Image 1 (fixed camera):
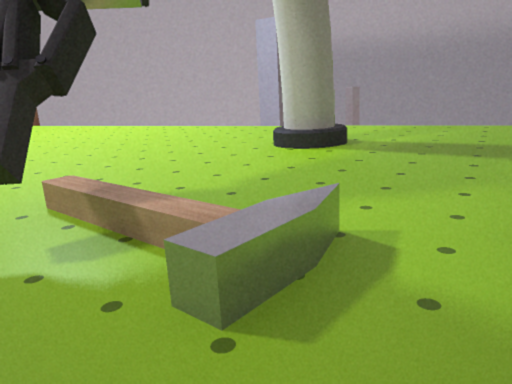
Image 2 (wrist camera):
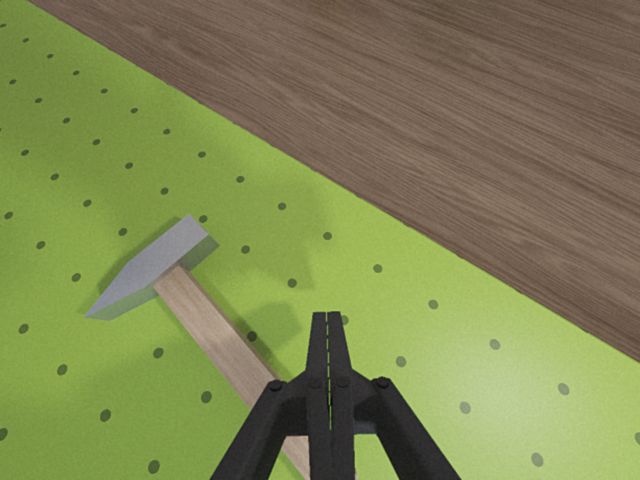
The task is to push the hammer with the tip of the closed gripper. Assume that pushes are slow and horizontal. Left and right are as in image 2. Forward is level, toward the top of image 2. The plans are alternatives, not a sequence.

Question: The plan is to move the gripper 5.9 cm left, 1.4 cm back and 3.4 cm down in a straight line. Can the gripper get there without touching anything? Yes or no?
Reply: No

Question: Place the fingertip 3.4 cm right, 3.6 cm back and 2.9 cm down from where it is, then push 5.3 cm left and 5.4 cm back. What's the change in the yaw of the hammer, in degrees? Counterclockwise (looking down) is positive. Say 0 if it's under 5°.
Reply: -18

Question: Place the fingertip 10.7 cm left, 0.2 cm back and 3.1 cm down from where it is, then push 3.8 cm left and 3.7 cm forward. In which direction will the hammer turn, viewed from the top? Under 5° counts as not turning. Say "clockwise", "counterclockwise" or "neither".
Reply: clockwise

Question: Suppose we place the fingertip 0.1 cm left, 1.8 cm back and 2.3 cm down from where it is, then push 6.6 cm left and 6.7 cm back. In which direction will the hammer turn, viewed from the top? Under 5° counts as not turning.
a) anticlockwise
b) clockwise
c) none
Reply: b

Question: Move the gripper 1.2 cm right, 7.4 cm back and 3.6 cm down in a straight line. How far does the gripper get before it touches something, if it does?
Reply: About 5.2 cm

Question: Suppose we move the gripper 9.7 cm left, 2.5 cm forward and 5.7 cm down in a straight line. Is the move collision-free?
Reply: No

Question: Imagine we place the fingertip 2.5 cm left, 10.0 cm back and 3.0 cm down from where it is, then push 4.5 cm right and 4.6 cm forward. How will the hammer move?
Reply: It slides, and turns counterclockwise by about 15° (seen from above).

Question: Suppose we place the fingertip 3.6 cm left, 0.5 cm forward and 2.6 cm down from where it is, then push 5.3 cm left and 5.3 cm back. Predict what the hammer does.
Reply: It slides, and turns clockwise by about 40° (seen from above).
